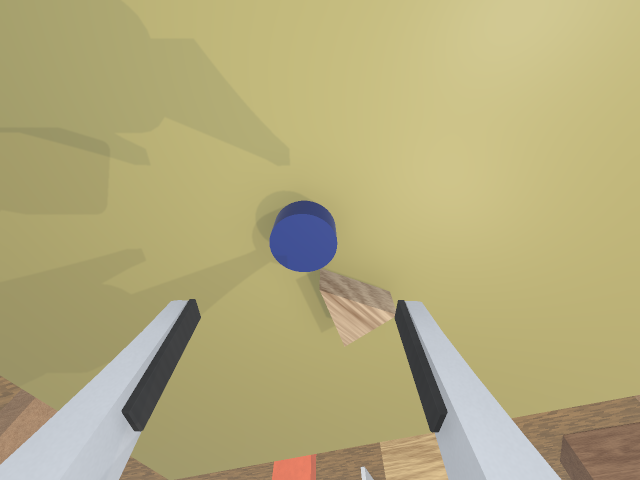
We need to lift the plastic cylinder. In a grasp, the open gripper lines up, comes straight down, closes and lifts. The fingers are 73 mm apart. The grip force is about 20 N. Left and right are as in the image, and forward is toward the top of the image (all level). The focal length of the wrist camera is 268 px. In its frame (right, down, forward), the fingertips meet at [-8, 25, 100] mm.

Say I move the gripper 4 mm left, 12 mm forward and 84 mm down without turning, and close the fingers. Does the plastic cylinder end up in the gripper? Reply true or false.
false
